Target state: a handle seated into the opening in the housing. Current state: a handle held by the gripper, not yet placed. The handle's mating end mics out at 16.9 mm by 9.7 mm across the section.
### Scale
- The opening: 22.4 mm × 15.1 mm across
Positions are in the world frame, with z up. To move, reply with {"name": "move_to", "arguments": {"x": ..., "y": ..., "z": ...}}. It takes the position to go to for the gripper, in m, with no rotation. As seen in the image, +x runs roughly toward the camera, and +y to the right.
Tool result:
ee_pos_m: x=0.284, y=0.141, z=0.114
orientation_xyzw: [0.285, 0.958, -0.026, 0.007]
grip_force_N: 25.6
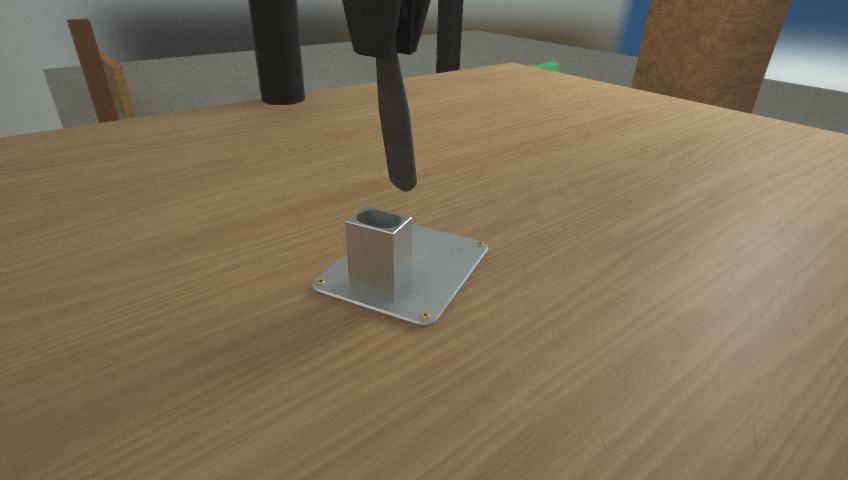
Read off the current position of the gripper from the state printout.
x=0.284, y=0.141, z=0.114
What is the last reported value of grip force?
25.6 N
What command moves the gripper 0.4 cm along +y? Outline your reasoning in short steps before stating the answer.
Now at x=0.284, y=0.141, z=0.114
Move by x=0.000, y=0.004, z=0.000
x: 0.284 + 0.000 = 0.284
y: 0.141 + 0.004 = 0.145
z: 0.114 + 0.000 = 0.114
So: {"name": "move_to", "arguments": {"x": 0.284, "y": 0.145, "z": 0.114}}
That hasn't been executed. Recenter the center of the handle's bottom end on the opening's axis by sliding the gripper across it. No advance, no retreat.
{"name": "move_to", "arguments": {"x": 0.315, "y": 0.128, "z": 0.114}}
